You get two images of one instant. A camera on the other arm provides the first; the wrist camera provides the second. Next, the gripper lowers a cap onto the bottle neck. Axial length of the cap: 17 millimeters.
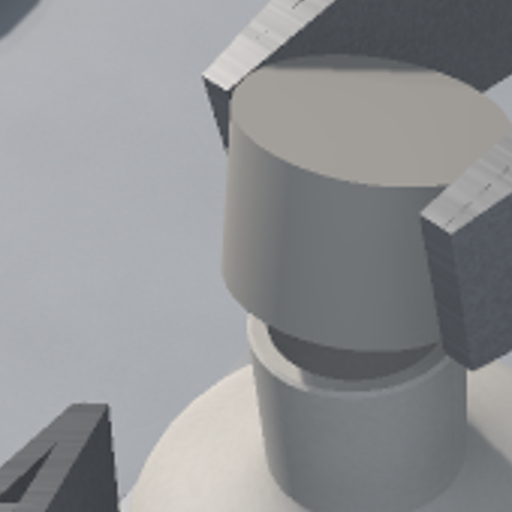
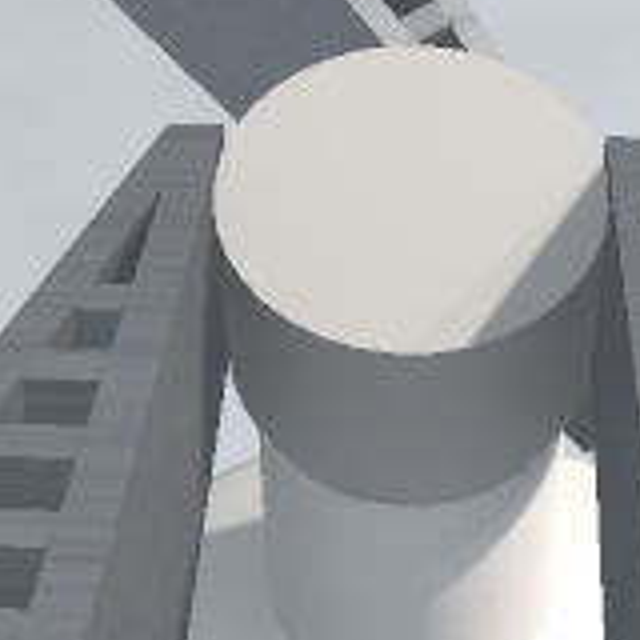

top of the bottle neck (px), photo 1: (357, 315)
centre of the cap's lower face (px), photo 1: (353, 277)
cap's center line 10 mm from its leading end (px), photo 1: (365, 183)
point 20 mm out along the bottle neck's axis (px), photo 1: (345, 146)
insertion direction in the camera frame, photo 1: [0.01, 0.65, 0.76]
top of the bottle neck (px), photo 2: (411, 399)
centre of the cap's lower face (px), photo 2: (410, 343)
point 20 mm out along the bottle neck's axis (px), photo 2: (411, 173)
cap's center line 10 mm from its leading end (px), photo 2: (411, 254)
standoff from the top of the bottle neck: 5.1 mm
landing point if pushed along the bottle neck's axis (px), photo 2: (410, 397)
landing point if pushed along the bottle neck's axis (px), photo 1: (356, 317)
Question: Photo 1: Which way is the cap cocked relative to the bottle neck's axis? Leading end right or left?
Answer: left
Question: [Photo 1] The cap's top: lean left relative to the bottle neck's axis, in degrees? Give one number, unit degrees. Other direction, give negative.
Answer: -10
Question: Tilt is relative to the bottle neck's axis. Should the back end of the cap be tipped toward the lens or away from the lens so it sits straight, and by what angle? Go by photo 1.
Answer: Toward the lens, 9°
